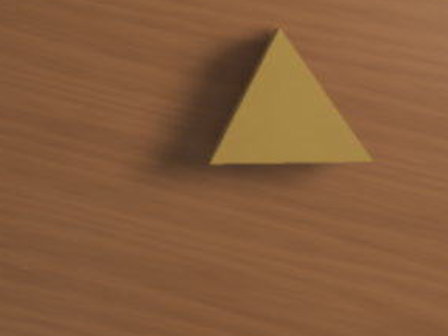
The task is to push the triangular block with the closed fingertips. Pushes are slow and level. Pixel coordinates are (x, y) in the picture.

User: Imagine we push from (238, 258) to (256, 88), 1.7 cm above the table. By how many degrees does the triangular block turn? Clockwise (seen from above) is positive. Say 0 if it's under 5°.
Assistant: 55
